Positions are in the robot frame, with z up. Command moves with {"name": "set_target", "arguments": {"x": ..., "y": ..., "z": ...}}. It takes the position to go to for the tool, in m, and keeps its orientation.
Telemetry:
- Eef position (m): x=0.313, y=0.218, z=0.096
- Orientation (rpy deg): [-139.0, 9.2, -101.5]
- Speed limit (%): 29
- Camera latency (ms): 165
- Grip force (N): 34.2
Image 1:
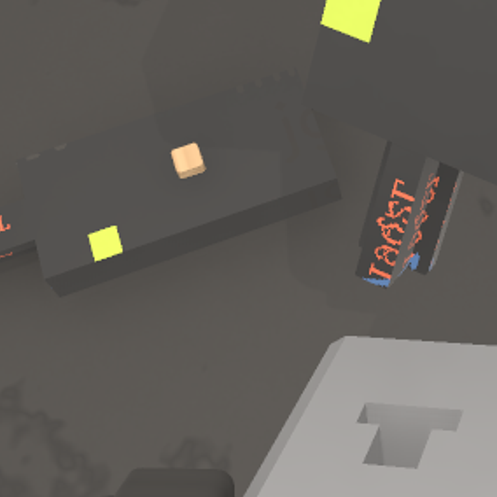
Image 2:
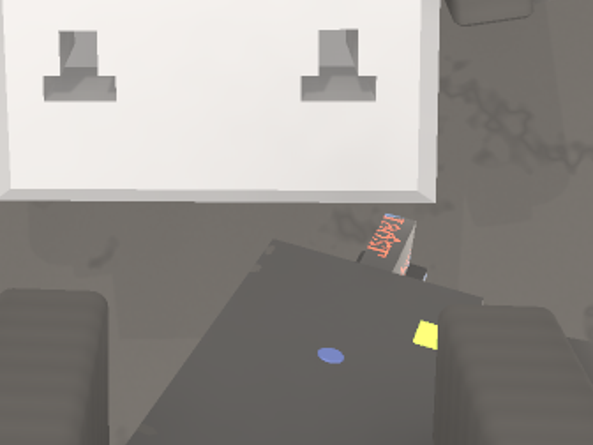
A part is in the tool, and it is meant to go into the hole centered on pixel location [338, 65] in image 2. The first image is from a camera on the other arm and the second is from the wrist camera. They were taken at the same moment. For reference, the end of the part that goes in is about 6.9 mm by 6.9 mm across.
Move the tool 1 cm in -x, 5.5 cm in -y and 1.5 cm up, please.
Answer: {"name": "set_target", "arguments": {"x": 0.303, "y": 0.163, "z": 0.111}}
